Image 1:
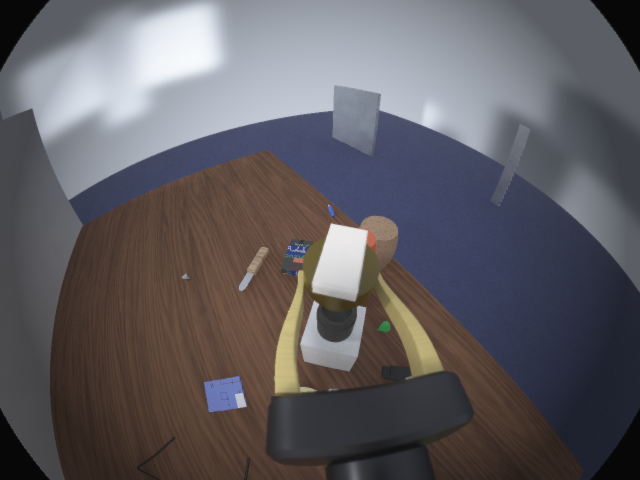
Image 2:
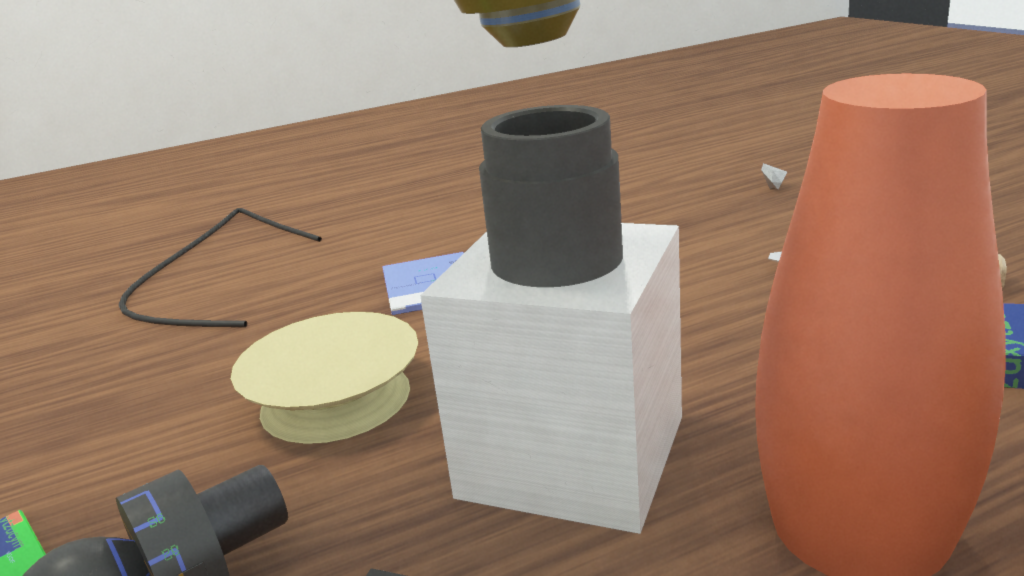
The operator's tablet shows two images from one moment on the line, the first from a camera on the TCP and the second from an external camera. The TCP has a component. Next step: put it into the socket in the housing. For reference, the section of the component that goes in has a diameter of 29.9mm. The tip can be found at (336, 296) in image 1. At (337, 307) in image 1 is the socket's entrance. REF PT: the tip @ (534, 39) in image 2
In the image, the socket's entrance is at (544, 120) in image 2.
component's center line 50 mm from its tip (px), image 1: (341, 267)
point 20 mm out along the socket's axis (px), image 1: (339, 297)
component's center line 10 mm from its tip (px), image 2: (528, 5)
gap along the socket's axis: 24.0 mm
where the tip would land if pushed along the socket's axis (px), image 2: (541, 118)
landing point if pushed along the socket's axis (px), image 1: (335, 308)
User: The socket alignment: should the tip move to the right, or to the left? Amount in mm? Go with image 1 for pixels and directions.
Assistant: right, 2.6 mm
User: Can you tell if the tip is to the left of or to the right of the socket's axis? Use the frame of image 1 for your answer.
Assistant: left
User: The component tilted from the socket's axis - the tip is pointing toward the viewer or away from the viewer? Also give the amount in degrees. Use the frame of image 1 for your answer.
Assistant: away, 5°
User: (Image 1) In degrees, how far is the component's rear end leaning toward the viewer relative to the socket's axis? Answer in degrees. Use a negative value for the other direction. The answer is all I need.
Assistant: 5
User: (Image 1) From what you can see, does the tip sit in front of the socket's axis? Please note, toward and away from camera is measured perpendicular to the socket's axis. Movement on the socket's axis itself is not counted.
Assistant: yes
